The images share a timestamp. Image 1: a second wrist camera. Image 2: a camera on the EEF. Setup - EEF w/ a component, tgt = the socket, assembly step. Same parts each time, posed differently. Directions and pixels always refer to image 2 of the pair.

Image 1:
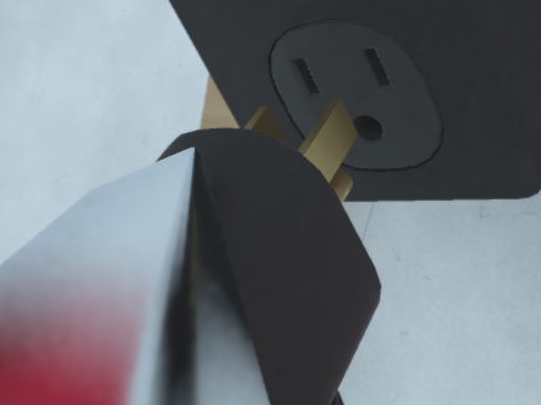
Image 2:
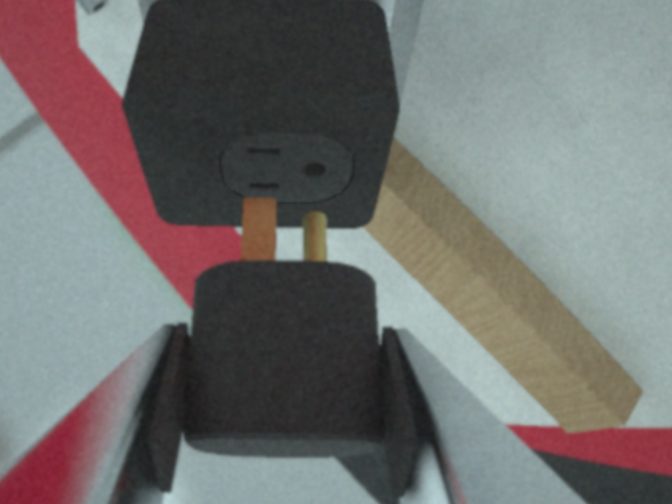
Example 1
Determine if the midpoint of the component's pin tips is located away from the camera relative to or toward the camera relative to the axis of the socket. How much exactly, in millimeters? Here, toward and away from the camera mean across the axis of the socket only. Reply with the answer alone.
away, 0.1 mm

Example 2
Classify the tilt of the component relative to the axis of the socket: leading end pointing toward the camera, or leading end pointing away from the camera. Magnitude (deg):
toward, 1 degree

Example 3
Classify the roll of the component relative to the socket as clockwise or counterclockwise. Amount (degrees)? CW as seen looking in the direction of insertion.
0 degrees

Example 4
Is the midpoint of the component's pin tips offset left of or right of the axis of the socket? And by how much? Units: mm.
left, 0.1 mm

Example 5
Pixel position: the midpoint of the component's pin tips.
(285, 215)

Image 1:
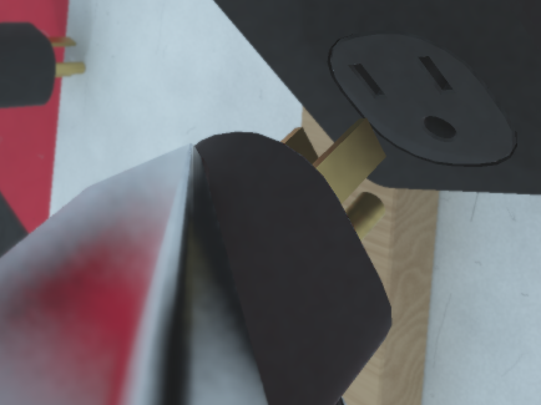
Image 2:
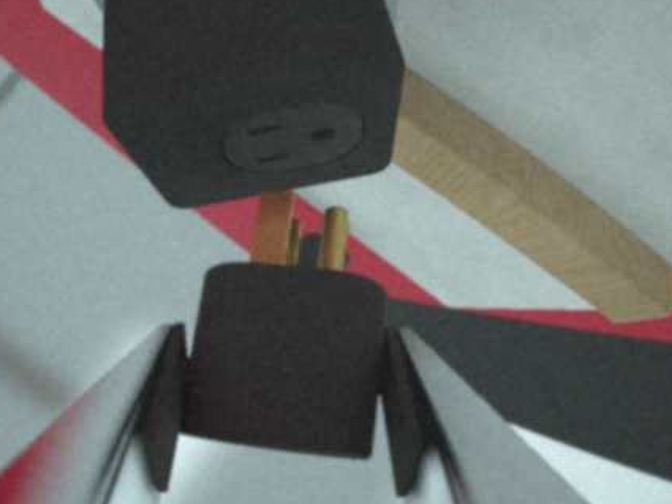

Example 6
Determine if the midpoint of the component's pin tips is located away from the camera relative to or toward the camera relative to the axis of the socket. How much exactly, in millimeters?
away, 4.9 mm

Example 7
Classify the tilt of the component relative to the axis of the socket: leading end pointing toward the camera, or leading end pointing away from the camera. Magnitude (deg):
away, 4 degrees

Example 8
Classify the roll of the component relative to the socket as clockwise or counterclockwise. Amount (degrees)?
counterclockwise, 2 degrees

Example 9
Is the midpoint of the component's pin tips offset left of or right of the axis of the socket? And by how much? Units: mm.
right, 0.2 mm

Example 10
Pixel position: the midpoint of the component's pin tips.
(307, 207)

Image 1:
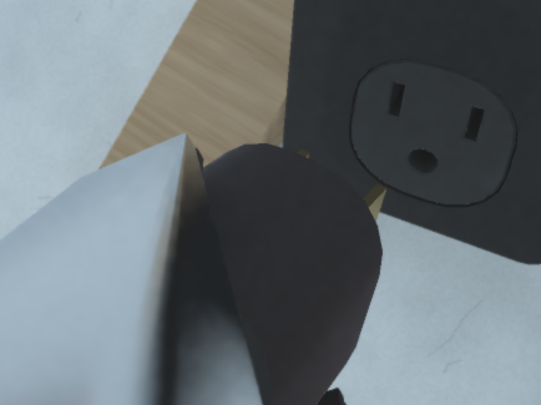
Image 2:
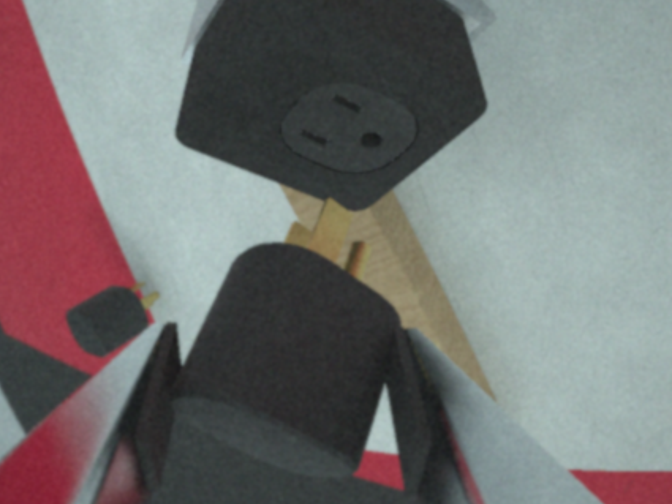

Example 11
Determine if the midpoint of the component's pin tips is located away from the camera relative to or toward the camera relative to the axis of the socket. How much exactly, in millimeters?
away, 9.5 mm

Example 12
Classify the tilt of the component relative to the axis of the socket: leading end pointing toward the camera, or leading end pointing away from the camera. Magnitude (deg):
away, 5 degrees

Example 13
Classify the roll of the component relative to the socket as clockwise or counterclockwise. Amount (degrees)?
clockwise, 2 degrees

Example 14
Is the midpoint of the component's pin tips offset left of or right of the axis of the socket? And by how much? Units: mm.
left, 2.4 mm

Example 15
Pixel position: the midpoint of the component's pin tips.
(340, 231)

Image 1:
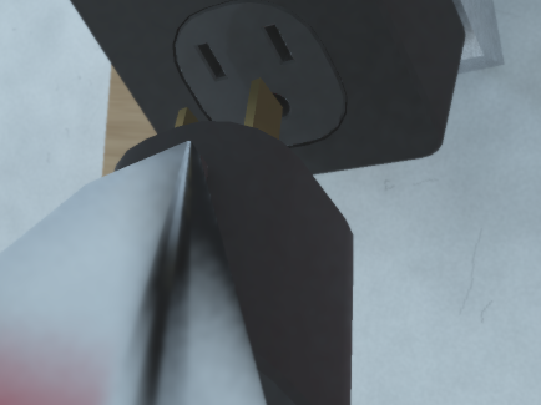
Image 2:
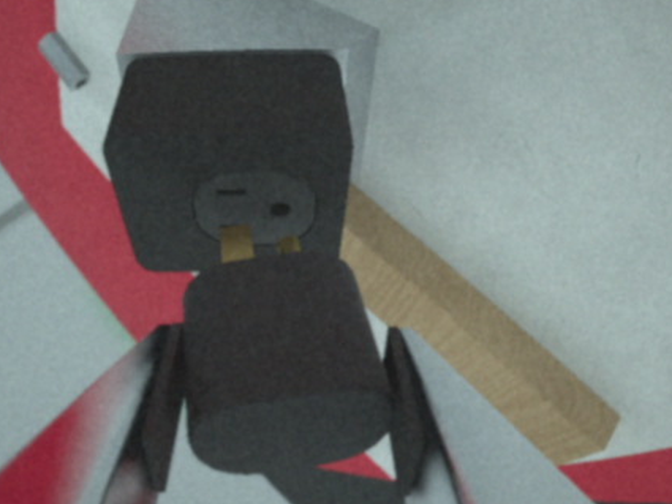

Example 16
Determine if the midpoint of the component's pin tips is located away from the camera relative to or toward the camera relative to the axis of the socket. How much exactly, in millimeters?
toward, 1.7 mm

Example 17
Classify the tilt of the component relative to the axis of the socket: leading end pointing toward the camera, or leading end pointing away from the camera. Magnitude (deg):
away, 10 degrees

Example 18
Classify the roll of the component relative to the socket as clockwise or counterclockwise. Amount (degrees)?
counterclockwise, 3 degrees

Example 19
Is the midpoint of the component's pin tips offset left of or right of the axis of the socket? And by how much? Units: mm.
right, 1.5 mm

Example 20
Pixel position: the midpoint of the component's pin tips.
(261, 246)

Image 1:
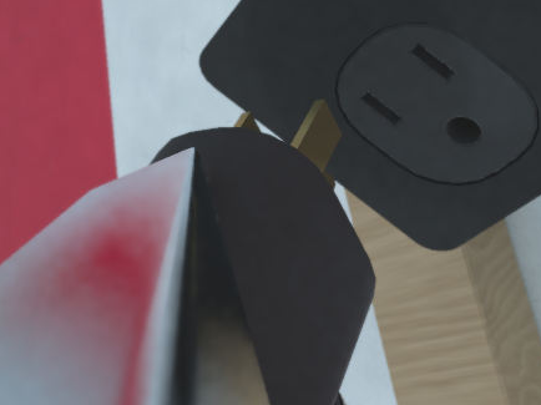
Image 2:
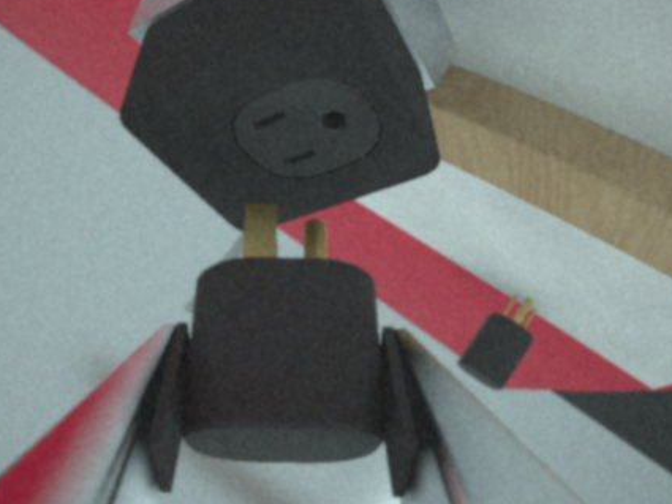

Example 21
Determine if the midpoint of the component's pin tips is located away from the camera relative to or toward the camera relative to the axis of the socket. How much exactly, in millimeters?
away, 15.7 mm

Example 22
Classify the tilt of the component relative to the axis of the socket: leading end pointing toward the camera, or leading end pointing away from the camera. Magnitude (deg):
0 degrees

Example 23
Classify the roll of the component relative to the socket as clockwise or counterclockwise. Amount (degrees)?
clockwise, 31 degrees

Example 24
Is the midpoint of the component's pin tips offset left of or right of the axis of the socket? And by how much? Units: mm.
left, 4.2 mm

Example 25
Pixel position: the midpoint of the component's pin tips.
(286, 223)
